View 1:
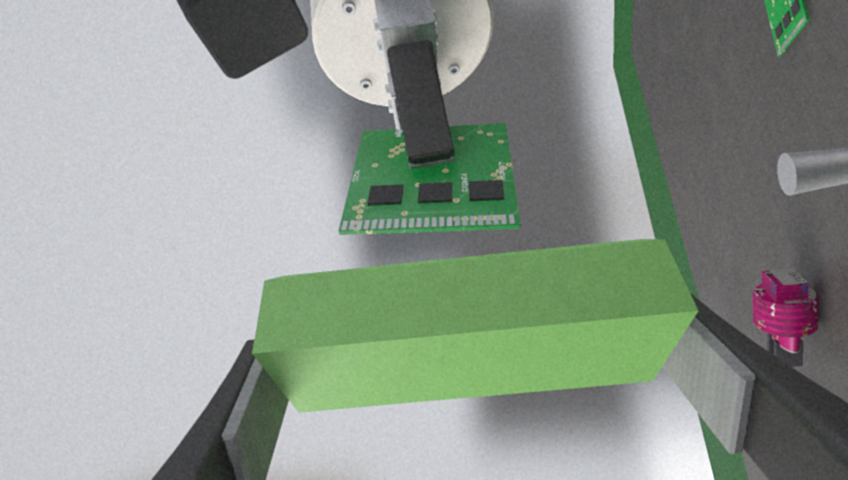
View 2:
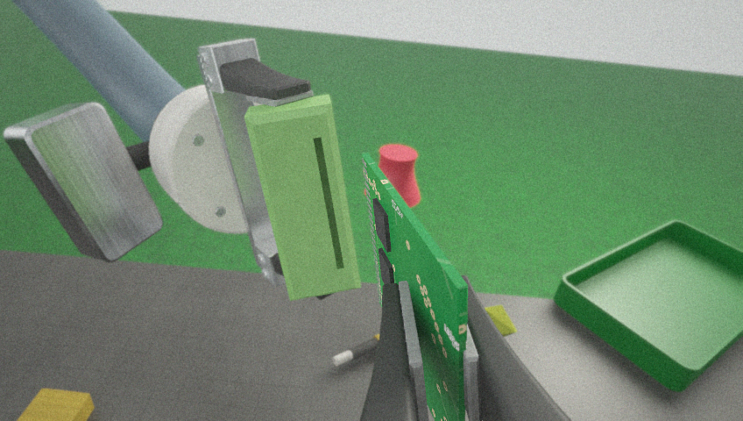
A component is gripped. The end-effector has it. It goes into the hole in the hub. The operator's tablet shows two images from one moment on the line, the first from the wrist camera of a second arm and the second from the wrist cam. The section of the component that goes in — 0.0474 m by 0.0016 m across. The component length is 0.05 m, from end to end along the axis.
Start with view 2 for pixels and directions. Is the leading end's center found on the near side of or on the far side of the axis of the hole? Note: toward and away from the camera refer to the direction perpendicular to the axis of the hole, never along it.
near side
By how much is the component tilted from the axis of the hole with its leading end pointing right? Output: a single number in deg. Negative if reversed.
-8
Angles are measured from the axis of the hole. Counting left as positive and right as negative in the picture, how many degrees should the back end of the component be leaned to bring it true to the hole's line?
8°
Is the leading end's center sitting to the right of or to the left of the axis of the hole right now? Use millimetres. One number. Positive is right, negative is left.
+10.9
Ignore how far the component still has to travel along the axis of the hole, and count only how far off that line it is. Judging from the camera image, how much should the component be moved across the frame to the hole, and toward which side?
10.9 mm toward the left
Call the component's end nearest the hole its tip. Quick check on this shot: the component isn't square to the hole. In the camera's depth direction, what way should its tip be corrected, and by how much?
Away from the camera, 6°
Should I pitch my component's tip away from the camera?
Yes.
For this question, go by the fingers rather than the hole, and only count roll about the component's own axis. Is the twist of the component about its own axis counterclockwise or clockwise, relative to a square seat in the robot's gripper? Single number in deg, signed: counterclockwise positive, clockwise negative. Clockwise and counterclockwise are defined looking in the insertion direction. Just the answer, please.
-1
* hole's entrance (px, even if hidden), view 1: x=457, y=309
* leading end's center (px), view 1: x=427, y=230
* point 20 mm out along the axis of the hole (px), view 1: x=448, y=234
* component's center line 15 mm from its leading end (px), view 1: x=429, y=194
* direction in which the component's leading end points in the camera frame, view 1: [-0.06, 0.68, -0.73]
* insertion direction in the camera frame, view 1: [0.05, 0.77, -0.64]
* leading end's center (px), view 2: x=373, y=234
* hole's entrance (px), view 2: x=329, y=207
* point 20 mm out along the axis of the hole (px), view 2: x=333, y=237
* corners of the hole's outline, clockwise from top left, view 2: x=313, y=138, x=321, y=136, x=344, y=268, x=337, y=269
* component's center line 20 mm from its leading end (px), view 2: x=400, y=282
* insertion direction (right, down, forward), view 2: [-0.13, -0.42, 0.90]
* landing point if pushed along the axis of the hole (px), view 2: x=359, y=188
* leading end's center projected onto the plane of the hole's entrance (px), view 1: x=437, y=336
